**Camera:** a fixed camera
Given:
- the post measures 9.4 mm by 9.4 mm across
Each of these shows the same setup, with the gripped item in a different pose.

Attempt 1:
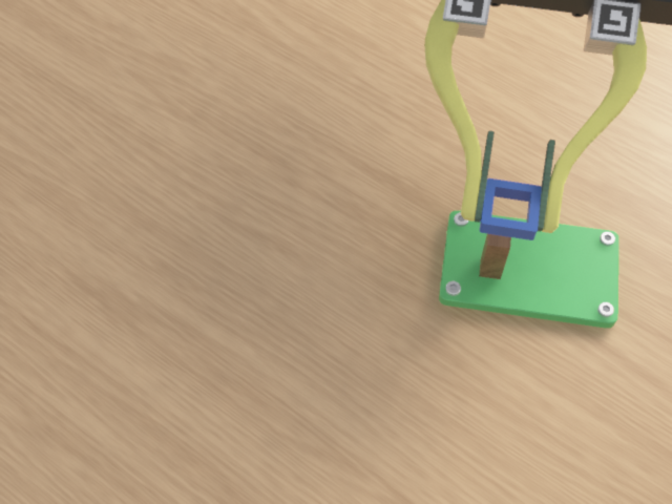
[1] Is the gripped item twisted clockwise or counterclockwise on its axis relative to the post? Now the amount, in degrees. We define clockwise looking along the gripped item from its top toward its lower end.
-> clockwise, 1°
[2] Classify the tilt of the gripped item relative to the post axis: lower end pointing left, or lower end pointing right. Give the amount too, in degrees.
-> 0°
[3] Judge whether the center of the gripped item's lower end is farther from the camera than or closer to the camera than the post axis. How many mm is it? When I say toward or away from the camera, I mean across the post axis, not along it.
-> closer, 6.9 mm
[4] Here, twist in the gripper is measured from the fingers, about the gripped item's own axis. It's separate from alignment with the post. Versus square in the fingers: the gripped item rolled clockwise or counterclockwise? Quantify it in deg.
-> 0°
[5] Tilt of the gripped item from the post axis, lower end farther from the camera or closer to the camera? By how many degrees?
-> 0°
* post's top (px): (499, 236)
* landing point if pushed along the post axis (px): (498, 251)

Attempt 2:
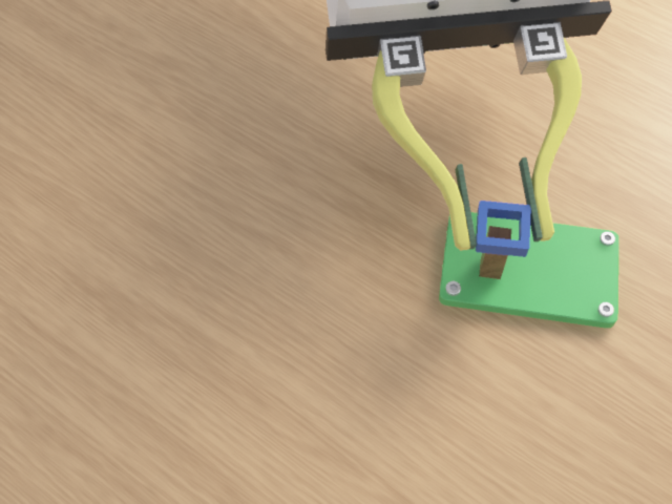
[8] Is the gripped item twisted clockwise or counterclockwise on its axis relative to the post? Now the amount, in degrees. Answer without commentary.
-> counterclockwise, 2°
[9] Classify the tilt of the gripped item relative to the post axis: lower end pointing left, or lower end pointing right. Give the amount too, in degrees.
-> 0°
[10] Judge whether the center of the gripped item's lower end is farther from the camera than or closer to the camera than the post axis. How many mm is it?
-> closer, 1.9 mm
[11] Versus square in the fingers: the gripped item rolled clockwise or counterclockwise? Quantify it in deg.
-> clockwise, 15°
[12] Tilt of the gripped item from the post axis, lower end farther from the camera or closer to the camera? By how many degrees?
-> 0°
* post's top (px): (499, 236)
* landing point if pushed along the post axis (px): (499, 240)

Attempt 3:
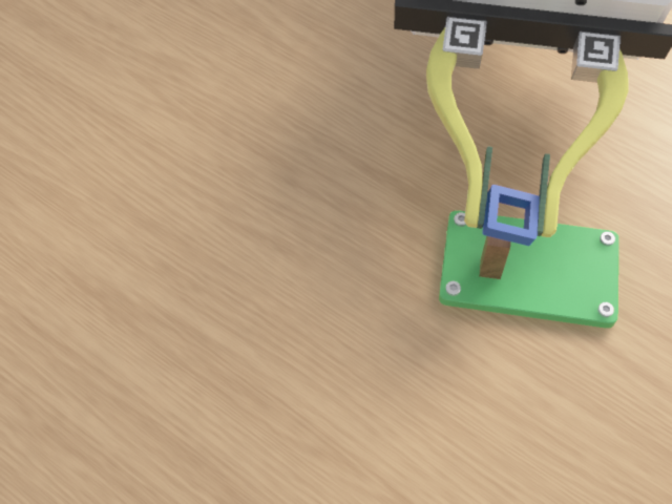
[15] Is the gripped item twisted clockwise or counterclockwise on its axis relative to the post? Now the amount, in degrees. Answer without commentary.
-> 0°
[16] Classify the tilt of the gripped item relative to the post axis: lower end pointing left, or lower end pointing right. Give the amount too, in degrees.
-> left, 12°
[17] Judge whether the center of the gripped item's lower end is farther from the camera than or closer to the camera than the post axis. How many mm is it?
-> farther, 6.7 mm
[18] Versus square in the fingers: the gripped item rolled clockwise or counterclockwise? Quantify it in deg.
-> 0°
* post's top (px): (499, 236)
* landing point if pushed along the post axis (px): (506, 224)

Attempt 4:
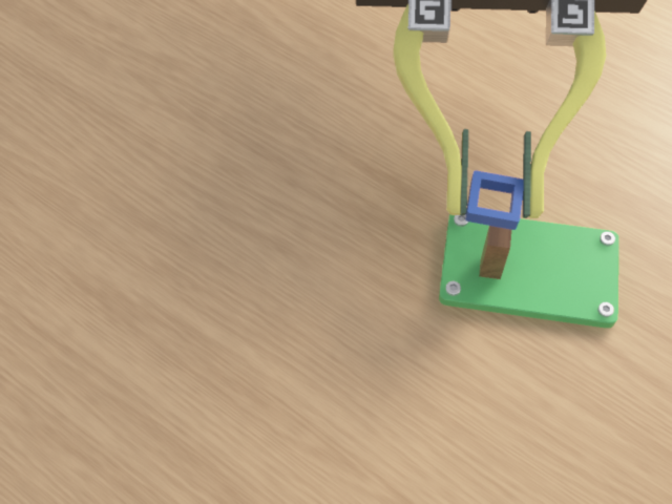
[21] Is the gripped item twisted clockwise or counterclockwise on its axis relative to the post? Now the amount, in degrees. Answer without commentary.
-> clockwise, 2°
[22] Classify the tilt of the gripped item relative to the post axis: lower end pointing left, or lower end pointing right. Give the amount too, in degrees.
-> left, 3°
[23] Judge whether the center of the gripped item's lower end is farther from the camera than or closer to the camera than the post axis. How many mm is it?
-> farther, 6.3 mm
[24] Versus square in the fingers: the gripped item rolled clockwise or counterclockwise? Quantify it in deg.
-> clockwise, 7°
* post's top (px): (499, 236)
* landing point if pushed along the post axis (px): (489, 220)

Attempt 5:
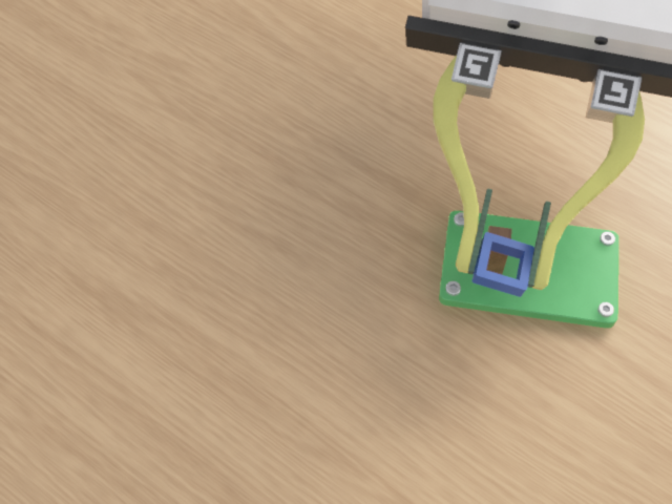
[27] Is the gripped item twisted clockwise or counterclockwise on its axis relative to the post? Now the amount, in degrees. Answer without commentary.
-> clockwise, 6°
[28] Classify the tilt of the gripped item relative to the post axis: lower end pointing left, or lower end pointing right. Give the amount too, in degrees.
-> left, 8°
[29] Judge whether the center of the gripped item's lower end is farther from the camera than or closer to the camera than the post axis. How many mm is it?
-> closer, 15.2 mm
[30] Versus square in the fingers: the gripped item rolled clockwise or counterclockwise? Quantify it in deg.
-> 0°
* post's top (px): (499, 236)
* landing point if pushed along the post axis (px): (500, 270)
